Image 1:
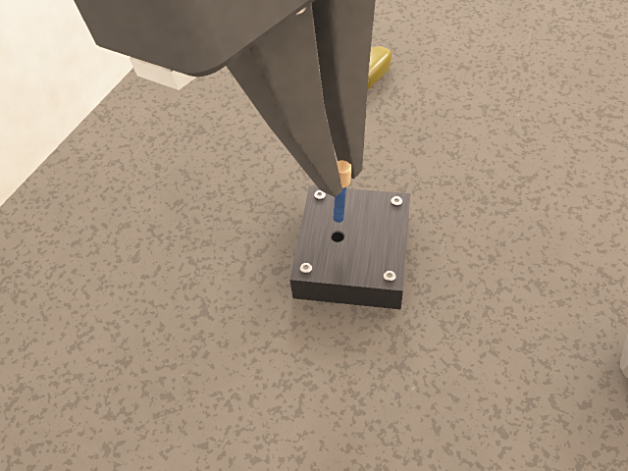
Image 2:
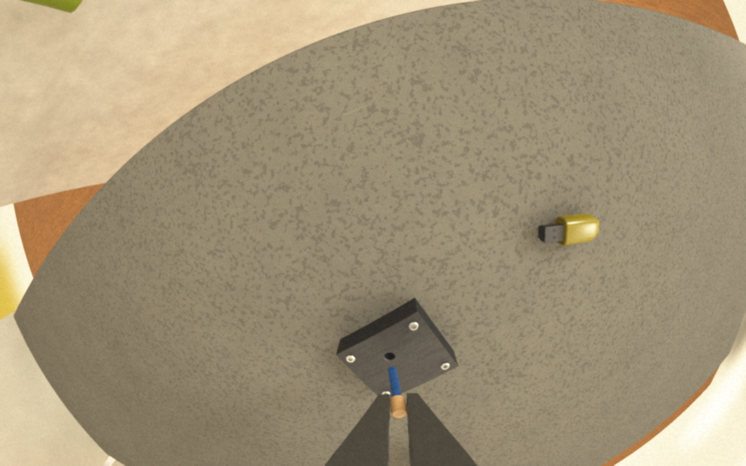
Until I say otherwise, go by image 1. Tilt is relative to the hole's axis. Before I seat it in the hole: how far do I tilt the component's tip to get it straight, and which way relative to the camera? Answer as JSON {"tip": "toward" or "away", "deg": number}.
{"tip": "away", "deg": 5}
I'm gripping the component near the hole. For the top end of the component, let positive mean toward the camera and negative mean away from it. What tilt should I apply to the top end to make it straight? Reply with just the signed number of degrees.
5
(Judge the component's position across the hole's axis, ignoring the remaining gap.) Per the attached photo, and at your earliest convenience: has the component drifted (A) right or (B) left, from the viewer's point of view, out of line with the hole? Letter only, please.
A
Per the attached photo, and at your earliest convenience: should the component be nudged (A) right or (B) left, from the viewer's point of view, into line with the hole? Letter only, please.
B
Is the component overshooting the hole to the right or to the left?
right
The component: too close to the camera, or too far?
Too far
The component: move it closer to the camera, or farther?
Closer
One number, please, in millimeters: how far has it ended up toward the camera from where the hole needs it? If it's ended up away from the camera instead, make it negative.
-1.1 mm
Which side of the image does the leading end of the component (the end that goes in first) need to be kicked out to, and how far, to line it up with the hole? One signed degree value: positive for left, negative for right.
-4°
